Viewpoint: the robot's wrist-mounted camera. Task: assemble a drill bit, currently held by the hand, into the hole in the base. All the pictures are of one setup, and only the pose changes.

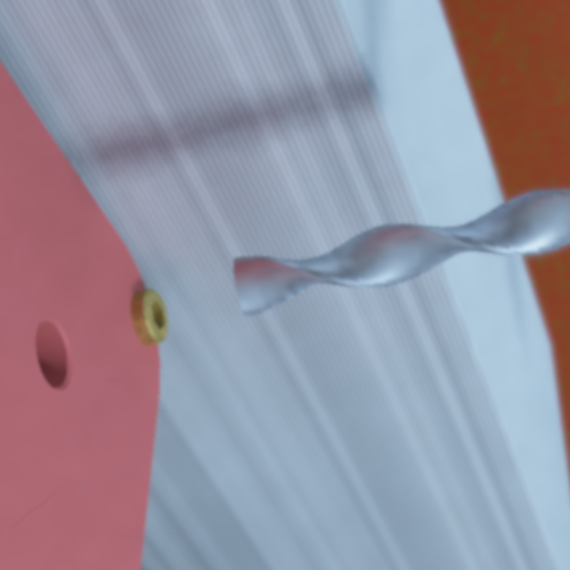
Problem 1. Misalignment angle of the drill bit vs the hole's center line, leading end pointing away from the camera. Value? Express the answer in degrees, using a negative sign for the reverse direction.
0
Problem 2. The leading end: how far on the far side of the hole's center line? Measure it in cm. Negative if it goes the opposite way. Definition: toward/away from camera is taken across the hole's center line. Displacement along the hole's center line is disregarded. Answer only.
-0.03
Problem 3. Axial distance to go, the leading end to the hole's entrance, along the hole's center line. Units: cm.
1.65 cm

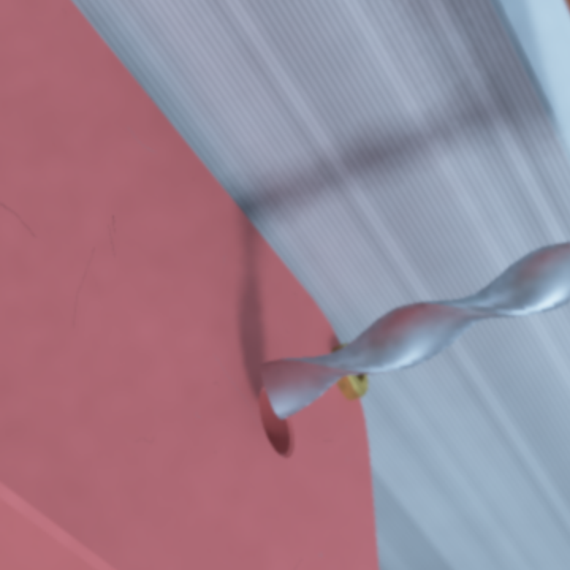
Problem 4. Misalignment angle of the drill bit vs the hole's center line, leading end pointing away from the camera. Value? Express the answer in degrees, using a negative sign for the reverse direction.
-2
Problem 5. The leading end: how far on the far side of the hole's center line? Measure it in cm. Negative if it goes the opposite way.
-0.33
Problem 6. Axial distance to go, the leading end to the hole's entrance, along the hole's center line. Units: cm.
0.16 cm

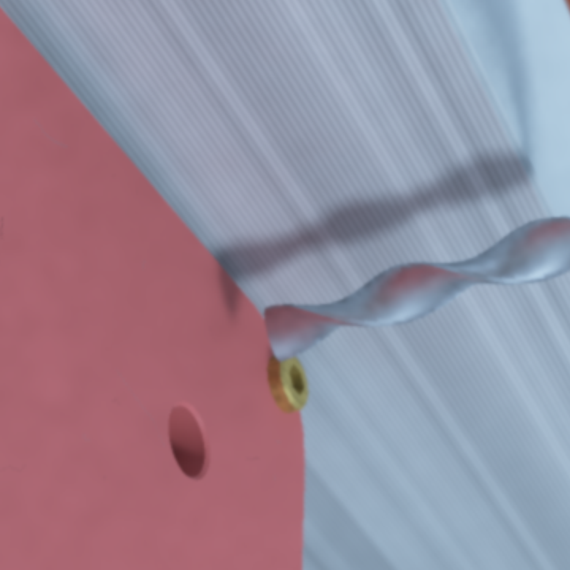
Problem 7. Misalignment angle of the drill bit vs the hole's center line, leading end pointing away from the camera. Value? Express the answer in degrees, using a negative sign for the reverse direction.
1
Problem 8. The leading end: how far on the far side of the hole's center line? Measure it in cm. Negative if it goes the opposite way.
0.97
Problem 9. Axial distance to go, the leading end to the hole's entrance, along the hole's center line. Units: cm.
0.46 cm

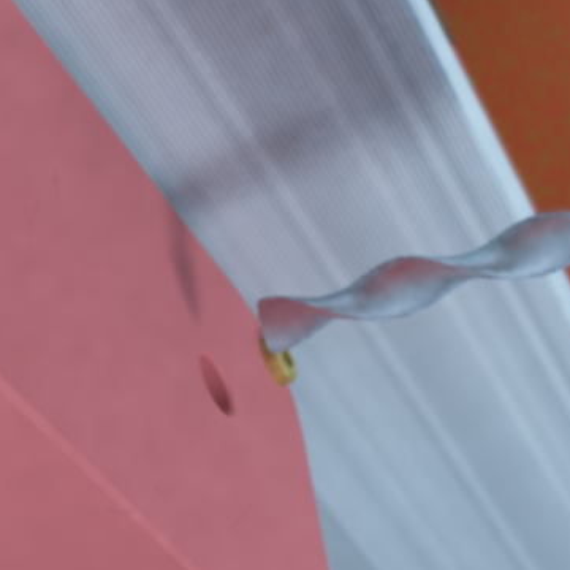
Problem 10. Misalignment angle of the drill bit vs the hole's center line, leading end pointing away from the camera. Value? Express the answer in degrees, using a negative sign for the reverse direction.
10
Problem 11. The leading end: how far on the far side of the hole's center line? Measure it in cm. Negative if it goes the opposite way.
-0.28
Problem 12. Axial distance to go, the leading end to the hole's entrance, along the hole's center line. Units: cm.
0.66 cm

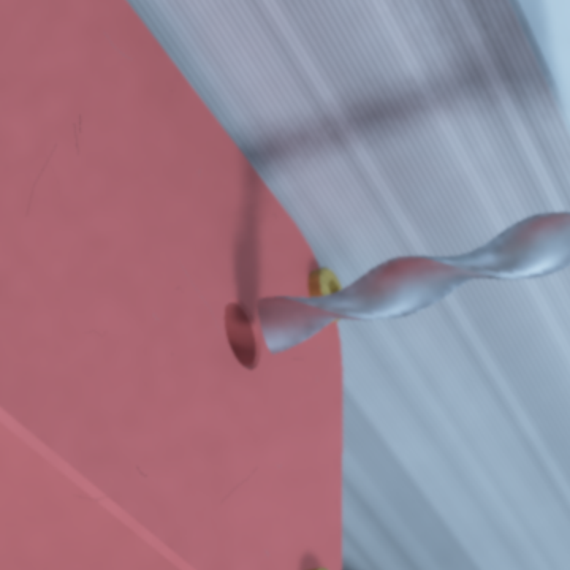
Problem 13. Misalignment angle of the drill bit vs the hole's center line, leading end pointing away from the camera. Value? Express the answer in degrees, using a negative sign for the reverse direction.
0
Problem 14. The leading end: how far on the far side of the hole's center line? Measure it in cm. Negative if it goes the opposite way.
0.00
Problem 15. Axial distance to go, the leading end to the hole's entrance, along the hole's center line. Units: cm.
0.22 cm

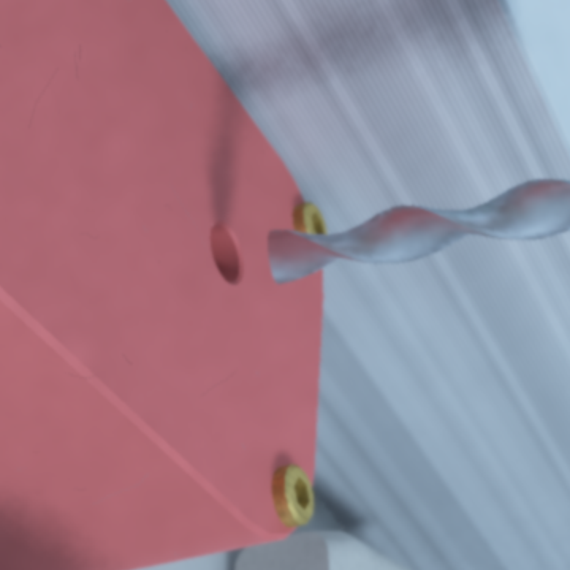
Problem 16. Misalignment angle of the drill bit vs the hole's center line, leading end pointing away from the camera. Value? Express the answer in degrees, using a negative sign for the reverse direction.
5
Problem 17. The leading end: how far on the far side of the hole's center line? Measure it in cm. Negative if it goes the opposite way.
-0.46
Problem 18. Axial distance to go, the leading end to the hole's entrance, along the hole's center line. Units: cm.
0.63 cm

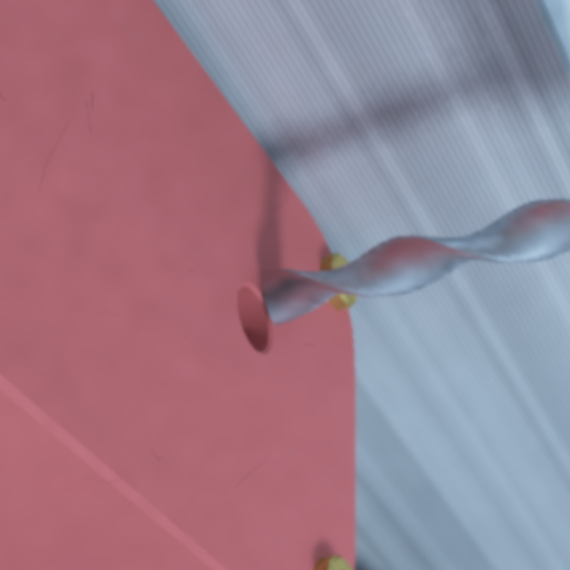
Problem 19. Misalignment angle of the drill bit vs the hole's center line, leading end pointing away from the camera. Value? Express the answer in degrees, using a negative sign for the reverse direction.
3
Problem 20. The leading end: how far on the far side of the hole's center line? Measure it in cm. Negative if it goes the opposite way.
0.34
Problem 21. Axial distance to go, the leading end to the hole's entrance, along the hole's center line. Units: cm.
0.03 cm

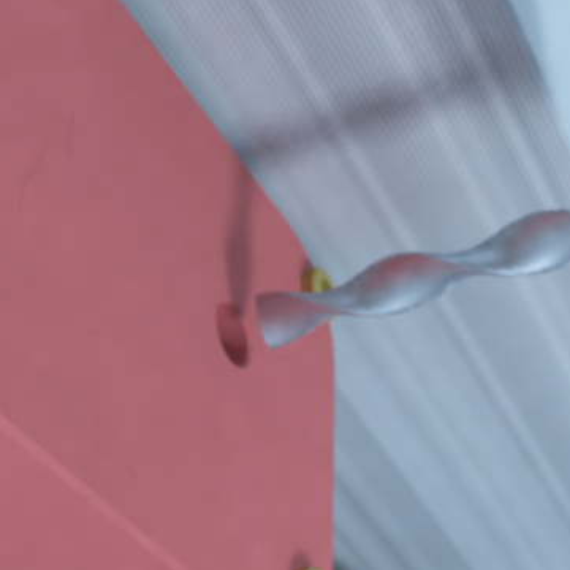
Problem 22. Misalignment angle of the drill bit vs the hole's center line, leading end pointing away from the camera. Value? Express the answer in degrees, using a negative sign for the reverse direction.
0
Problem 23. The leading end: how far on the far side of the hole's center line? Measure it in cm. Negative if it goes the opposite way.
-0.02
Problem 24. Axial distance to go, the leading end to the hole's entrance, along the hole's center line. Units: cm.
0.29 cm
